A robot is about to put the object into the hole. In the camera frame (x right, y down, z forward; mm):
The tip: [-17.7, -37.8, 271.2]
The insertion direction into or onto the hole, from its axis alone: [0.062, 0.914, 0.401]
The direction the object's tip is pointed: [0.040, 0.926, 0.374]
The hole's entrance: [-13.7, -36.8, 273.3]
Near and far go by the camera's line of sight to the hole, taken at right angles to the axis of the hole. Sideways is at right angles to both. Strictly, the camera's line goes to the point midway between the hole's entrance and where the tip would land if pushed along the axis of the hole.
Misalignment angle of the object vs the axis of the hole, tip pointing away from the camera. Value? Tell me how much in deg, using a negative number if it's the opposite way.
-2

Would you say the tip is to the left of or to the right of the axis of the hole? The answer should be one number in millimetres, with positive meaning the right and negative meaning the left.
-4.1

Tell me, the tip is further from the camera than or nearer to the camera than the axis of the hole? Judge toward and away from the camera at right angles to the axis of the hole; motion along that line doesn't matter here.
Nearer

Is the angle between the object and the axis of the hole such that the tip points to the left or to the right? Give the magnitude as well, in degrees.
1 deg left
